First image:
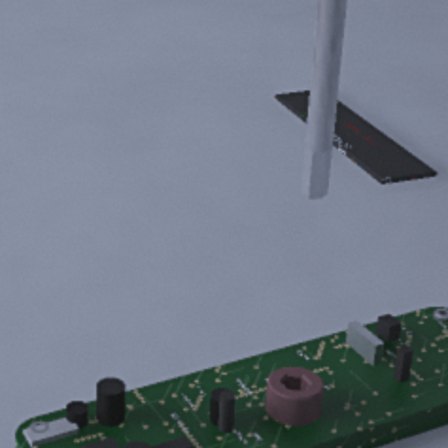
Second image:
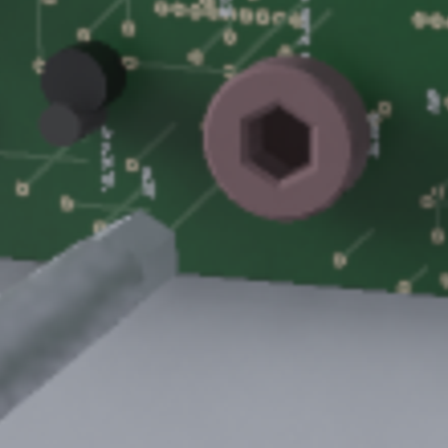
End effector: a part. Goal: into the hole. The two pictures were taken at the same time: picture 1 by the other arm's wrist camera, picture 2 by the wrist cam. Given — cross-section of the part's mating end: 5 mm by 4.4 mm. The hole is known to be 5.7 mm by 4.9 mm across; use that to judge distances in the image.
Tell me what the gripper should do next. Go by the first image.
It's lined up and straight, so slide it straight in.
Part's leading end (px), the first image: (314, 194)
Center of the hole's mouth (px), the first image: (295, 381)
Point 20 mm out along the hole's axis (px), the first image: (303, 301)
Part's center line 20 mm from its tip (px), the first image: (323, 96)
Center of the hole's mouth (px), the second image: (278, 144)
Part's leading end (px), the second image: (142, 249)
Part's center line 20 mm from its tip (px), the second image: (57, 313)
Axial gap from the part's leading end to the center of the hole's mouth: 44.2 mm
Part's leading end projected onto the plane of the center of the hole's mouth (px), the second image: (281, 144)
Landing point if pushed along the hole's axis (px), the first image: (296, 381)
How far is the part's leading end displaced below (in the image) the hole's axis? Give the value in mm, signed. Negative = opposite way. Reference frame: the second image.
0.0
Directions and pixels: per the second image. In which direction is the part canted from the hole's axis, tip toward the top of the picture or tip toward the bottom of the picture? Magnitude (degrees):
0 degrees
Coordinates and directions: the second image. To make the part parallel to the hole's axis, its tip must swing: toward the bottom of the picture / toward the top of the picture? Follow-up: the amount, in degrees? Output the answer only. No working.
0 degrees
